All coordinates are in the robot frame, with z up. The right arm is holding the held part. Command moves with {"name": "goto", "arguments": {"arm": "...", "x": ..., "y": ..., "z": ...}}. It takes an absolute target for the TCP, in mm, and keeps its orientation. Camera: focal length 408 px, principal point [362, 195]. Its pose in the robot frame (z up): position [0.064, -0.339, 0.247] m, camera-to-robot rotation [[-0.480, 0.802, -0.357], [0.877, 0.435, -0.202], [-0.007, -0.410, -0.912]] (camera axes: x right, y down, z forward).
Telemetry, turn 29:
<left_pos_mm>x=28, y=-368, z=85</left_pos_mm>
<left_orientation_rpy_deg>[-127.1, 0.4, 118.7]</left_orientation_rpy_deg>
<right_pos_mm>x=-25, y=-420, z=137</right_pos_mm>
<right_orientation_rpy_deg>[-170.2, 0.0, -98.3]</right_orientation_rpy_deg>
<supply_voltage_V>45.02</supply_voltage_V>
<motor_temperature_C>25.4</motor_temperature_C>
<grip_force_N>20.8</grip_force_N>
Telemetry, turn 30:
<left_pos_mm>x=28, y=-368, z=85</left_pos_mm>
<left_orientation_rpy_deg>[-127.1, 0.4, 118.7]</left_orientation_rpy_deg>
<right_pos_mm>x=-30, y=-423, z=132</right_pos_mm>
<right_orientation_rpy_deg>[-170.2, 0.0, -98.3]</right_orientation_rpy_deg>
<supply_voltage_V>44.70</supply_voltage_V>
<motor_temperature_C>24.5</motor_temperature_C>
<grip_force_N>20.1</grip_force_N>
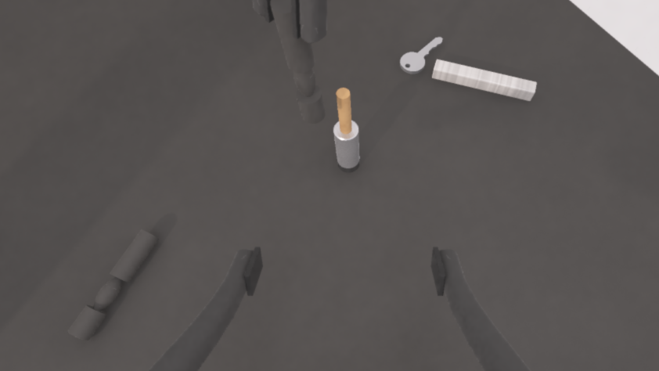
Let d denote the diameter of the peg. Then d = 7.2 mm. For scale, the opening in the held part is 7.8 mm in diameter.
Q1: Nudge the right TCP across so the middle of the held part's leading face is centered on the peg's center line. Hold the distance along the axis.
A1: {"name": "goto", "arguments": {"arm": "right", "x": -49, "y": -417, "z": 132}}

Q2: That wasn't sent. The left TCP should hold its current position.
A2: {"name": "goto", "arguments": {"arm": "left", "x": 28, "y": -368, "z": 85}}
